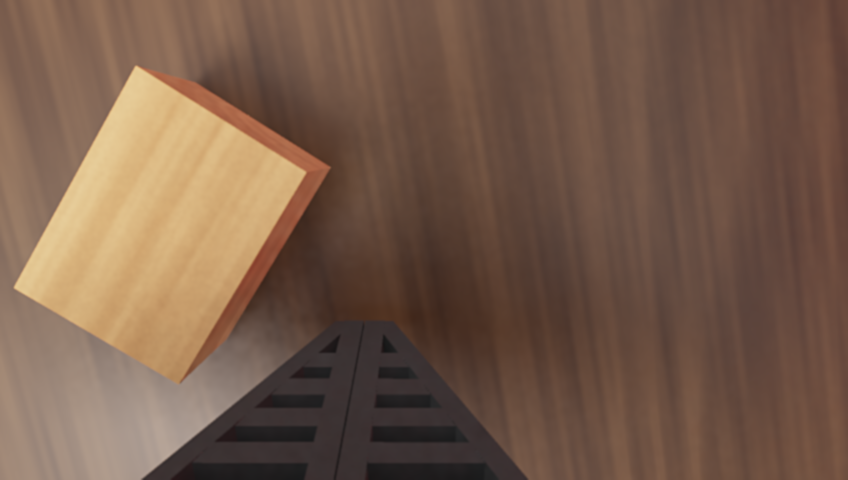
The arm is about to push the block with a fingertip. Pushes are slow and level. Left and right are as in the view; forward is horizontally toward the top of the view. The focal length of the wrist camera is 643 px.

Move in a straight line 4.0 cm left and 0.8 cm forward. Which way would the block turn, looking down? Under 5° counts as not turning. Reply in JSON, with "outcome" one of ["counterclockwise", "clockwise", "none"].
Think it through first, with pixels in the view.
The push goes from (365, 344) to (113, 296).
In the view, it goes mostly left.
The center of mass is at (187, 221). Projected to the push's height, it's at (192, 220).
The push's line passes below the center of mass.
Pushing left, below the center of mass, turns it clockwise.
Answer: {"outcome": "clockwise"}
